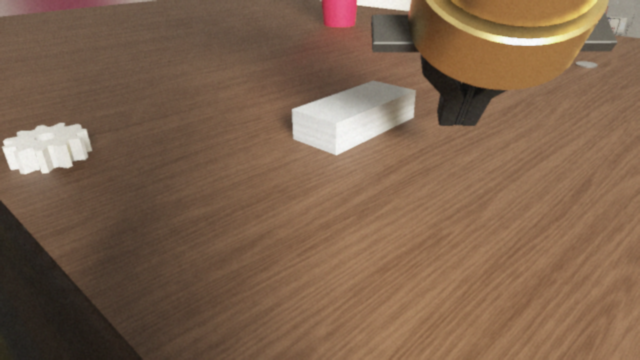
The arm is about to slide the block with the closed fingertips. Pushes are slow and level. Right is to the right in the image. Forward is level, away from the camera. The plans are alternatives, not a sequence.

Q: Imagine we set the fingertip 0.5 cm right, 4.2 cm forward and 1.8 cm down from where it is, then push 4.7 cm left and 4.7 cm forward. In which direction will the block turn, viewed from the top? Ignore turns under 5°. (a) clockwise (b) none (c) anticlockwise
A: c

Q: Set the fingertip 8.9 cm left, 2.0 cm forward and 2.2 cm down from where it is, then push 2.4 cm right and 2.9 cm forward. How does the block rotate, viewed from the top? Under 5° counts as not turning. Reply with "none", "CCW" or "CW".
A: none

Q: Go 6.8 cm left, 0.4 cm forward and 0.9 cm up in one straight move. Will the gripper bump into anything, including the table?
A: No.

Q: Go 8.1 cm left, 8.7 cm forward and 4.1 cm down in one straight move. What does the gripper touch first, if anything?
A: The block

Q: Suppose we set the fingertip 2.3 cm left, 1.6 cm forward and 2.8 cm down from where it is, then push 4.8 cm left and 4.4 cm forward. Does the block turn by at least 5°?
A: Yes.

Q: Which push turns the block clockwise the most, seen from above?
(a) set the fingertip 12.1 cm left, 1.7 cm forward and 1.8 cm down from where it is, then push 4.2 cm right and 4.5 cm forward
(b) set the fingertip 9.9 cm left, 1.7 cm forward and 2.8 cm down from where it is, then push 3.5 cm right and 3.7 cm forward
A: (a)

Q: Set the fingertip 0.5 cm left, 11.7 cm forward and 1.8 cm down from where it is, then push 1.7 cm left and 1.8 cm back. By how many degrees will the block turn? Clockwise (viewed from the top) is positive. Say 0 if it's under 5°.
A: 0

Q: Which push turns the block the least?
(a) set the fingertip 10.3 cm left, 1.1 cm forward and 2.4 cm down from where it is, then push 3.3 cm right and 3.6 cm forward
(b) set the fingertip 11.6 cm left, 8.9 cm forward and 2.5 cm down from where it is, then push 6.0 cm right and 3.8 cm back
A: (a)

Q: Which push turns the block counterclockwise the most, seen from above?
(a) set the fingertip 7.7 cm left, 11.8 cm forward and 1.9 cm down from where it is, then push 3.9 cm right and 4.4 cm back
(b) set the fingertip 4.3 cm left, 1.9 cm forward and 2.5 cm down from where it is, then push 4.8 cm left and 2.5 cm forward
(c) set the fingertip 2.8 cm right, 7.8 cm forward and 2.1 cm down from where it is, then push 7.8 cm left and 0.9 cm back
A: (c)
